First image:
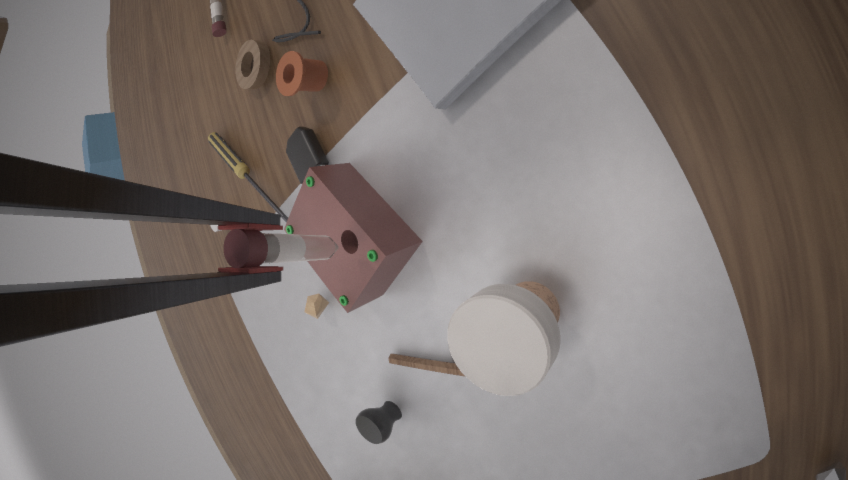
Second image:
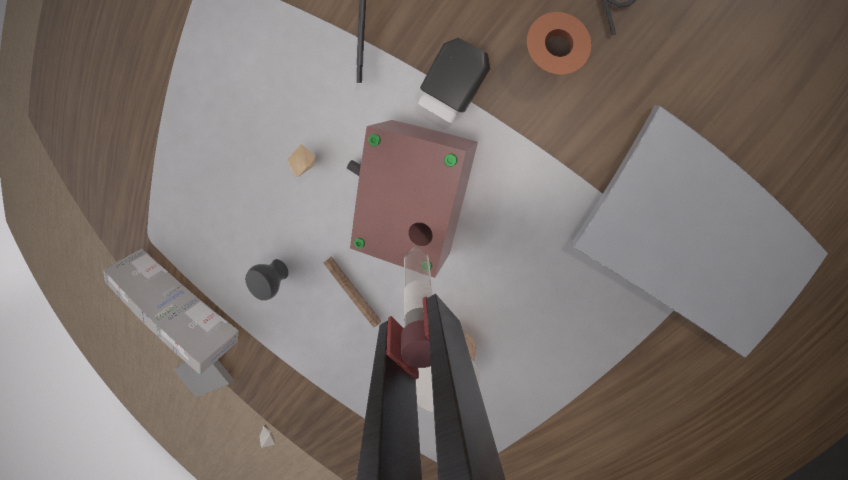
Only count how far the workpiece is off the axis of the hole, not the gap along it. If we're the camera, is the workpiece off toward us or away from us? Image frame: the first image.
toward us
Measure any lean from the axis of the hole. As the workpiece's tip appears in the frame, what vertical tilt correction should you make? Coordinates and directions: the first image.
Tip tilted up
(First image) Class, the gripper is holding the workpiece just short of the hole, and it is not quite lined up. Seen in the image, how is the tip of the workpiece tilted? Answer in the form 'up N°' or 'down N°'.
down 9°
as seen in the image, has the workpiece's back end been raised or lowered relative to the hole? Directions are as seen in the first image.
it's been raised.
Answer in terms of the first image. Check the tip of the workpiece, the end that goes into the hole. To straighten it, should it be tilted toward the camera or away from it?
Toward the camera
